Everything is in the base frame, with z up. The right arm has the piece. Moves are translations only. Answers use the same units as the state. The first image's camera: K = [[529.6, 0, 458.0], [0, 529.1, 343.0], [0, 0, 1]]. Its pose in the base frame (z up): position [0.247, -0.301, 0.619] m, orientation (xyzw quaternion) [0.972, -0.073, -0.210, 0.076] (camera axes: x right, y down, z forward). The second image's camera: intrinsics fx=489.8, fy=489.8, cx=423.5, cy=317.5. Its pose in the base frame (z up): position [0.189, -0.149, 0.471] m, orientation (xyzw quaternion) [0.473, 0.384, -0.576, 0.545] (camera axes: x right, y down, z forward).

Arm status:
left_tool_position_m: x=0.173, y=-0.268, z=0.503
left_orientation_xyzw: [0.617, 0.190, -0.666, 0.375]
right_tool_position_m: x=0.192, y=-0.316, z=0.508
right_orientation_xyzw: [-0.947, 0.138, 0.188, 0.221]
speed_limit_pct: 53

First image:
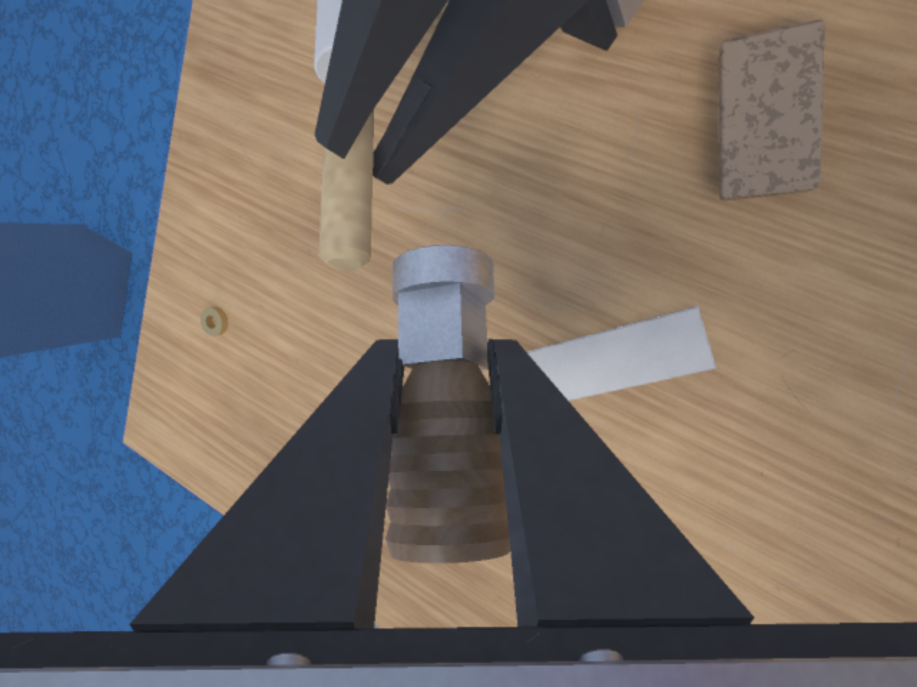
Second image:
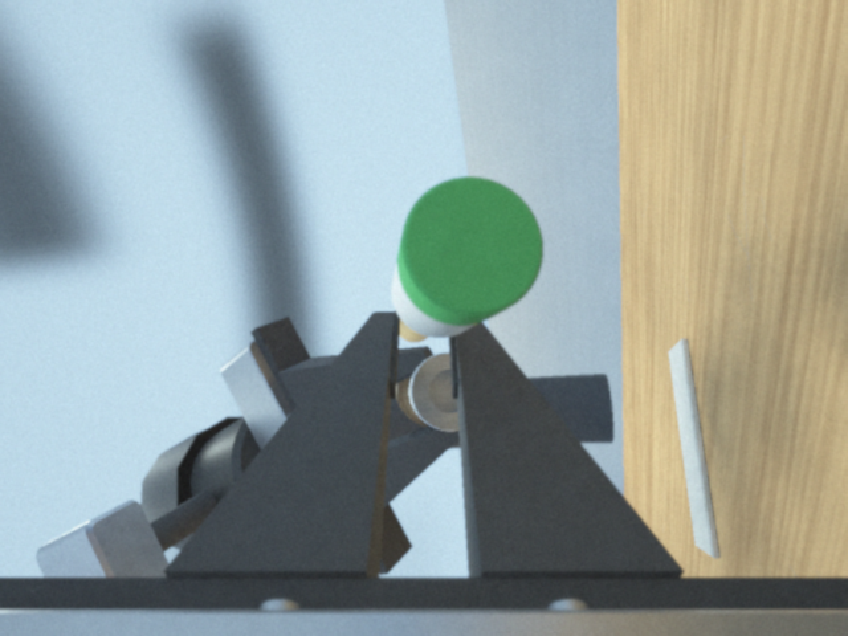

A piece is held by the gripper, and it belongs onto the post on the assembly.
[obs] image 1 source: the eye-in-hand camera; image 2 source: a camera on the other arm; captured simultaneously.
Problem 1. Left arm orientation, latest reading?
[0.617, 0.190, -0.666, 0.375]
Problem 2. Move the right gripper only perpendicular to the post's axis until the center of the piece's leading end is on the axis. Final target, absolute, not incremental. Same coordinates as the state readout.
x=0.171, y=-0.312, z=0.518
